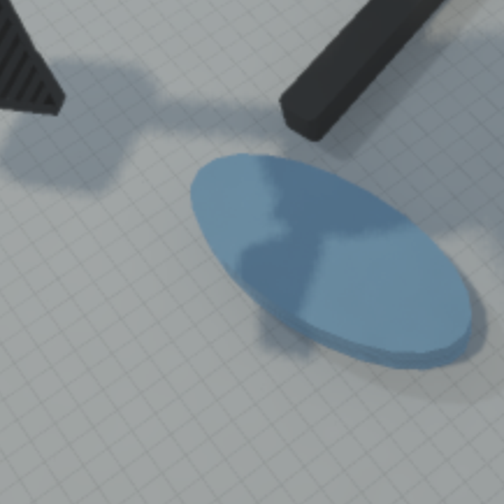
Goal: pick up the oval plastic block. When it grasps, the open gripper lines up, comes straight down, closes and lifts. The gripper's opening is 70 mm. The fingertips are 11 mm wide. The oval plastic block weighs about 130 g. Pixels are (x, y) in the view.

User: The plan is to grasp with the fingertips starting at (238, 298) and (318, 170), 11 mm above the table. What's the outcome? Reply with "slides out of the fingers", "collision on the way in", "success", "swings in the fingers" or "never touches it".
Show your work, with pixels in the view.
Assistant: Way in: clear.
The fingers overlap it by 10 mm from their tips.
Width at the pads: 61 mm
Once gripped, the pads press on it about 5° from head-on.
Weight: about 130 g
Center of mass: (329, 258), 26 mm horizontally from the middle of where it's gripped
The pads can hold that.
Answer: success
